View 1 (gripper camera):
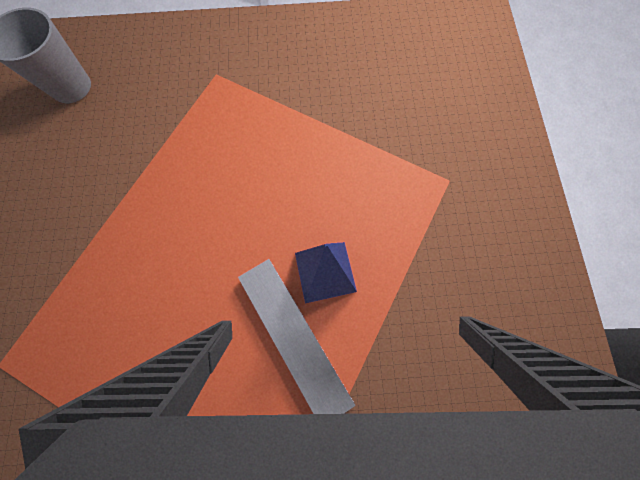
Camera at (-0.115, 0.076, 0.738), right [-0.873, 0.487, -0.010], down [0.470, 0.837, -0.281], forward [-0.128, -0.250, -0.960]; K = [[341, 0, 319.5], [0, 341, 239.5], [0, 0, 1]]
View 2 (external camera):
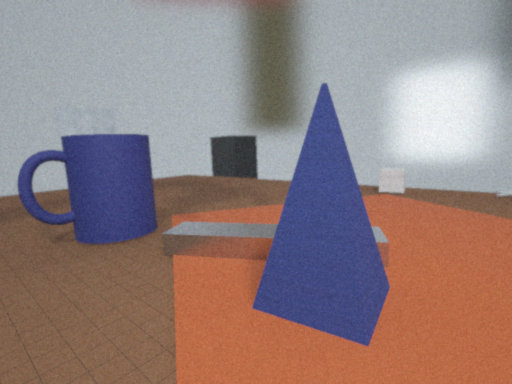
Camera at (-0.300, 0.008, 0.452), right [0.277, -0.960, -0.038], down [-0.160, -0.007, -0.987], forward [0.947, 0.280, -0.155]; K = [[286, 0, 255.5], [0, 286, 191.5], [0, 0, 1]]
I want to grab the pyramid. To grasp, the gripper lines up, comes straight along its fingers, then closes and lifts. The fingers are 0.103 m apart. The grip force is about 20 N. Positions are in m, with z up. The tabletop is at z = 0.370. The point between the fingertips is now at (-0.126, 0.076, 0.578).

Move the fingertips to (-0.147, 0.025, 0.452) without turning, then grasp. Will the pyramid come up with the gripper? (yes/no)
no

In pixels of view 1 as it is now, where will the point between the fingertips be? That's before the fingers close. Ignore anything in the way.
(326, 266)
